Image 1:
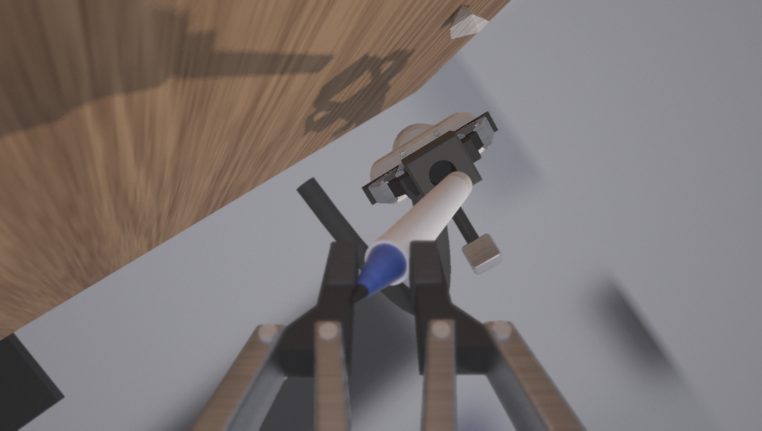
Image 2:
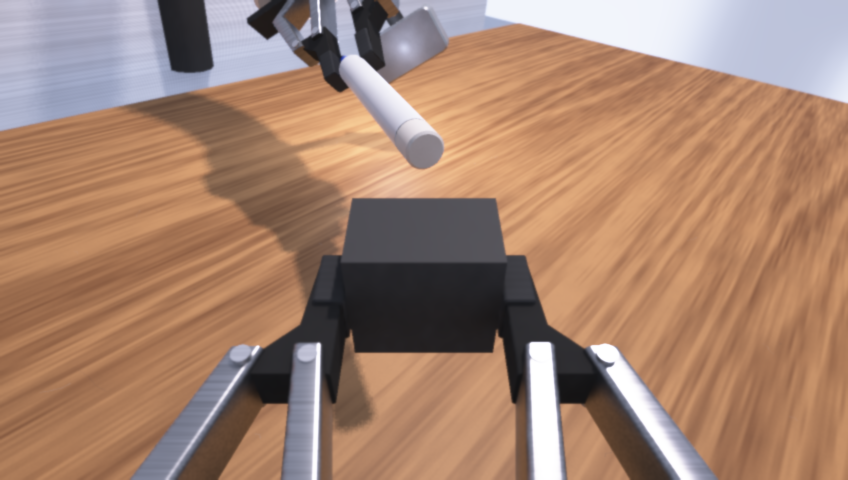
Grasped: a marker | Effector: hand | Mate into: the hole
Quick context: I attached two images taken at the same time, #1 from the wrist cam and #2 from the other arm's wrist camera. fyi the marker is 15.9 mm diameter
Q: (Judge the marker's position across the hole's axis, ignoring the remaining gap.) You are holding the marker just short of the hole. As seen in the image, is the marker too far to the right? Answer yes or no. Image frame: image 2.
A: Yes
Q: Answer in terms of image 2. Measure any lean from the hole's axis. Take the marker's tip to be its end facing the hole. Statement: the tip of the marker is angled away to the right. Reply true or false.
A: true
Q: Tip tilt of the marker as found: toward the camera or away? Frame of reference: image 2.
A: As found, the tip is tilted 7° toward the camera.
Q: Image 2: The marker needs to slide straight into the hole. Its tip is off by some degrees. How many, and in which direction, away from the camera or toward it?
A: 7 degrees, toward the camera.
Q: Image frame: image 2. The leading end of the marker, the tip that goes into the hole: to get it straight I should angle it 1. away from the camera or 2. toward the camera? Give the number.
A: 1
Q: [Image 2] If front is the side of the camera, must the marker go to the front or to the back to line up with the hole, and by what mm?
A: To the back, 1 mm.
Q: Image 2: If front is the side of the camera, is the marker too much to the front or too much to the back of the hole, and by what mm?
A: Too much to the front, 1 mm.
